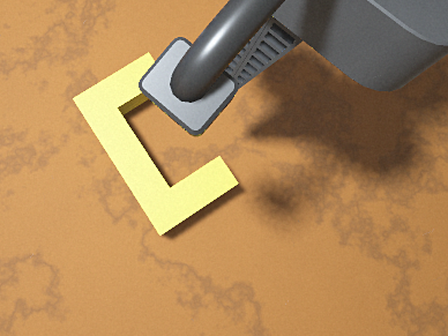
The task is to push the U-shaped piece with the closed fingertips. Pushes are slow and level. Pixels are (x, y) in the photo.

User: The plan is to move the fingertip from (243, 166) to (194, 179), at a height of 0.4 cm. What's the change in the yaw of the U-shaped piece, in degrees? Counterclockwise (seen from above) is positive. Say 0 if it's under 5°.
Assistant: -16
